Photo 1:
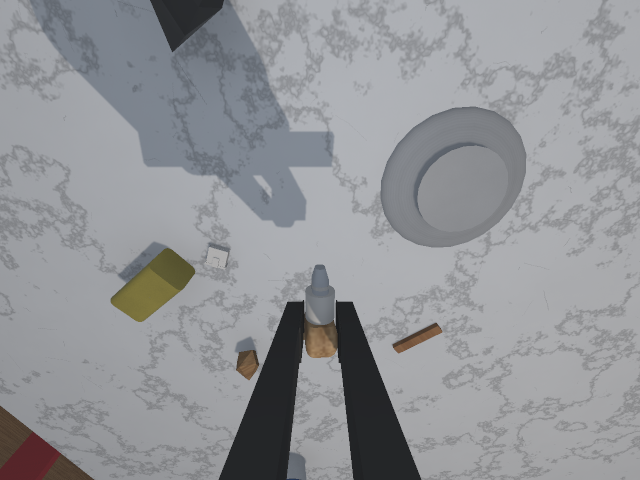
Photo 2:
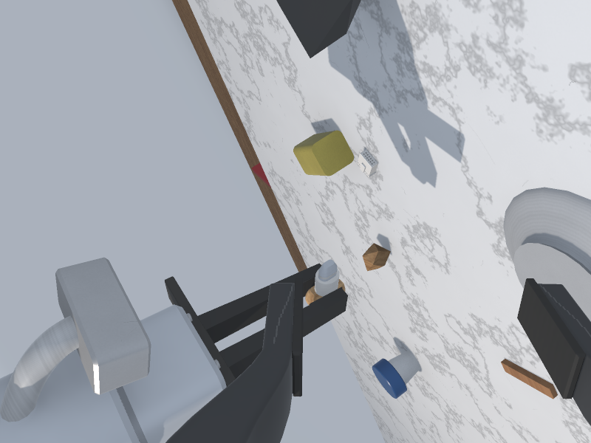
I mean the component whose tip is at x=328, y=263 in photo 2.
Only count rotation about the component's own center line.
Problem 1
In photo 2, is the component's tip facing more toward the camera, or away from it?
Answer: toward
